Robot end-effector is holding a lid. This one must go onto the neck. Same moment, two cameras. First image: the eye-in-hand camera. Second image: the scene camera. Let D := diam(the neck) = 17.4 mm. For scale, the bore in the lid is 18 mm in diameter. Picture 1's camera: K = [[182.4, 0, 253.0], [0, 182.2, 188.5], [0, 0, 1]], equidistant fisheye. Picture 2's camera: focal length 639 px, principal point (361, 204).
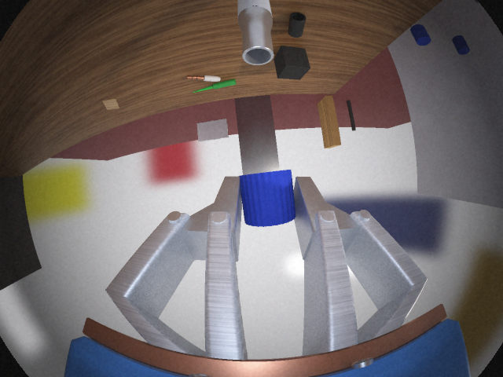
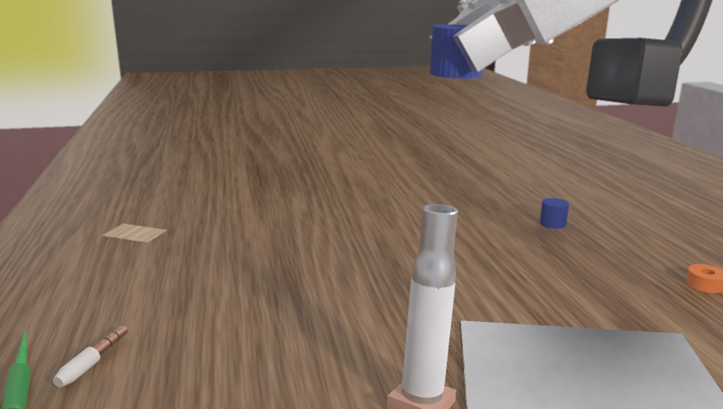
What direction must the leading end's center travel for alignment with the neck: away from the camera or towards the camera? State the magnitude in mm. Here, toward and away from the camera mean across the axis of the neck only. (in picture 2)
Towards, 0.4 mm
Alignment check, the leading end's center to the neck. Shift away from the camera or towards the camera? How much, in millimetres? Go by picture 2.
Towards, 0.4 mm
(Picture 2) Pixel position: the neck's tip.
(440, 208)
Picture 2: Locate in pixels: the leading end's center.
(455, 74)
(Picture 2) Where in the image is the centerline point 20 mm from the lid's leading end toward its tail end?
(458, 30)
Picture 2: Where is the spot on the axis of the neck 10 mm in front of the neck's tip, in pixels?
(442, 189)
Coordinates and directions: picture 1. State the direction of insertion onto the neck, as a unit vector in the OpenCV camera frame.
[-0.04, -1.00, -0.02]
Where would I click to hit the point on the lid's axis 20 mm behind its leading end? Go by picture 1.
(270, 215)
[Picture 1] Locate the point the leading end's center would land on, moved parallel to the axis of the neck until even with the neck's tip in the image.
(258, 55)
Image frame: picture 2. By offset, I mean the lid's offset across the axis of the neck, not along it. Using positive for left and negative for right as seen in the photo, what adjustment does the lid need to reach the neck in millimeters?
+1.0 mm
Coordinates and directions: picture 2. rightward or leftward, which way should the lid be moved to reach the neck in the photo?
leftward
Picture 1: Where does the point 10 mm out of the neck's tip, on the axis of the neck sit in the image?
(259, 70)
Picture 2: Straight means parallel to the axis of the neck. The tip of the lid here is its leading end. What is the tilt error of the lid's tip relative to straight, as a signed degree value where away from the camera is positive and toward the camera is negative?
+6°
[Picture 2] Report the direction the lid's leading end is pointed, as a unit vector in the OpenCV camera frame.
[-0.03, 0.94, 0.35]
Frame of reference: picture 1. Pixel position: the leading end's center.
(264, 172)
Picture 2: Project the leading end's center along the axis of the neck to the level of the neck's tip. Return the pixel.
(442, 208)
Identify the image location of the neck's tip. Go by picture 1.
(258, 56)
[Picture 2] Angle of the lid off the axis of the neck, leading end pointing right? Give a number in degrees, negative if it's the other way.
1
